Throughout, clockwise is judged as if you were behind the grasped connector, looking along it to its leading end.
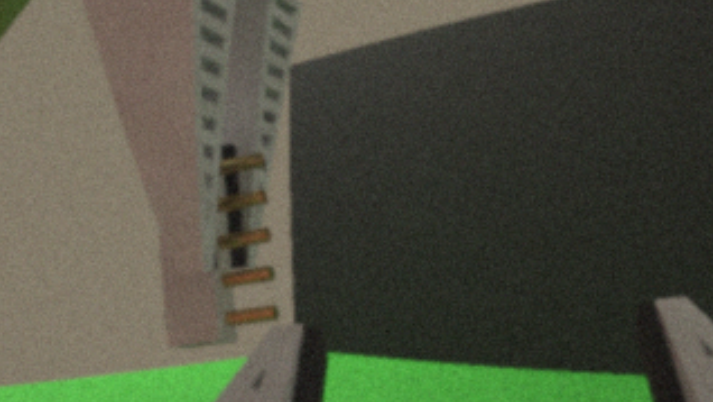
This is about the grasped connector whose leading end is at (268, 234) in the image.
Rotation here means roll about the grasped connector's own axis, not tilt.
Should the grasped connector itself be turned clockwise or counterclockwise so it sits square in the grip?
Clockwise
